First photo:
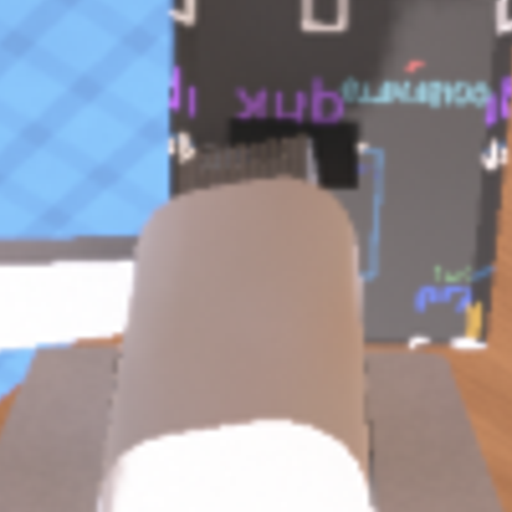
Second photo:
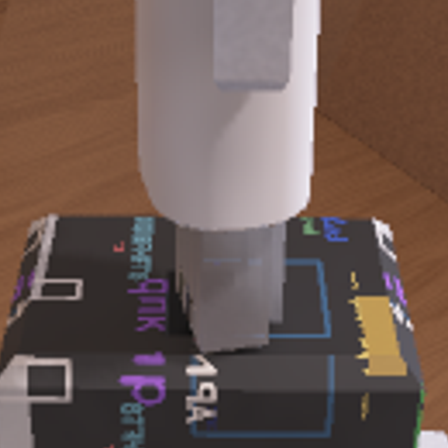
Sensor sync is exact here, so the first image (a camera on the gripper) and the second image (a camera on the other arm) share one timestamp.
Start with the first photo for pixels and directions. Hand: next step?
Turn the held part 13° clockwise, as seen from its tail end. Shift the held part 4 mm to the right and 2 mm toward the viewer. Then slide it straight in.
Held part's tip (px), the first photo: (252, 177)
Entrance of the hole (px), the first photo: (293, 153)
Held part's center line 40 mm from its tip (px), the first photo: (239, 421)
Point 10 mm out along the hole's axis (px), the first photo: (295, 204)
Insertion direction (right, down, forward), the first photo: [0.04, -0.43, 0.90]
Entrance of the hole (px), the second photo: (200, 302)
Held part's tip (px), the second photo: (220, 316)
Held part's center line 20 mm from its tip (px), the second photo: (222, 134)
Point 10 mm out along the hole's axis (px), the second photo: (200, 215)
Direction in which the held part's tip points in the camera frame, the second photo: [-0.01, 0.84, 0.54]
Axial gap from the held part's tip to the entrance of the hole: 1 mm
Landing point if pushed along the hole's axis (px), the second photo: (220, 323)
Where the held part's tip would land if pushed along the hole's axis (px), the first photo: (252, 172)
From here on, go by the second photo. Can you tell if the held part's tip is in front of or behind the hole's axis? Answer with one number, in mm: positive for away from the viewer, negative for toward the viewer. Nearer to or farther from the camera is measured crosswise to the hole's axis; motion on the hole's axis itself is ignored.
-4
